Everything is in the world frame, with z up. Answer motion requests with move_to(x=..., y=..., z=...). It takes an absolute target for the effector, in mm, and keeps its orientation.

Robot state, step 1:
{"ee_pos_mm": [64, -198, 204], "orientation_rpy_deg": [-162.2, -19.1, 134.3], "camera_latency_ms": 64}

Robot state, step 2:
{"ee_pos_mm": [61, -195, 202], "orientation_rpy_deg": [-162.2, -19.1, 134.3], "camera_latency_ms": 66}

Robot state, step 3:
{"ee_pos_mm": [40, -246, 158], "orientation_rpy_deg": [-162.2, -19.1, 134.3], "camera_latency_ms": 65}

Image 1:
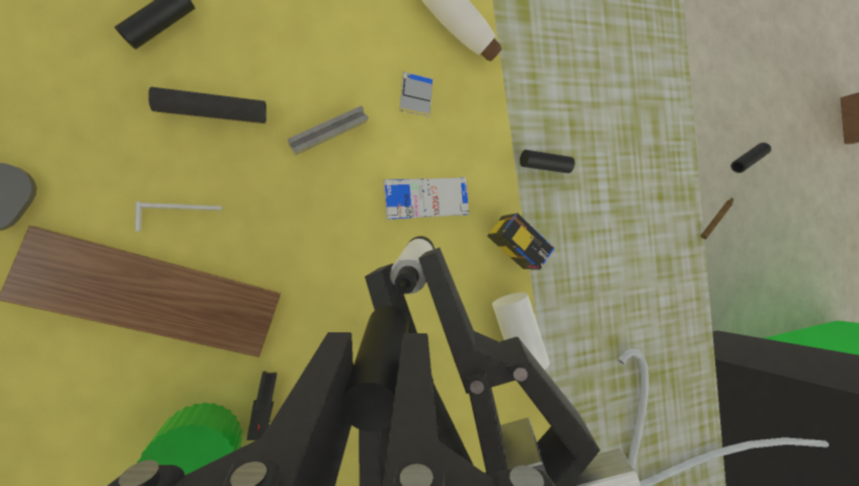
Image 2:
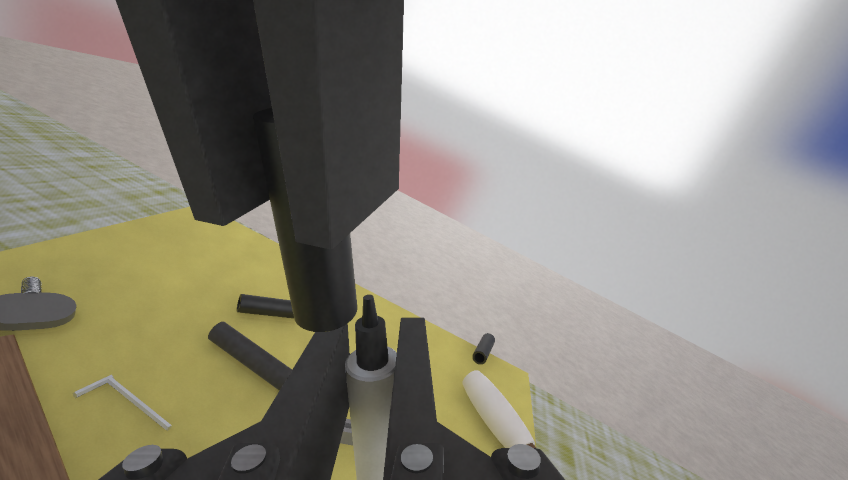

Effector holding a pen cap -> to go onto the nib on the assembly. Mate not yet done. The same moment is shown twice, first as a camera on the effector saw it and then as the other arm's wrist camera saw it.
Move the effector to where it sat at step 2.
move_to(x=61, y=-195, z=202)

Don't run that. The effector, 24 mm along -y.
move_to(x=40, y=-270, z=158)

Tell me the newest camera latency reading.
65 ms
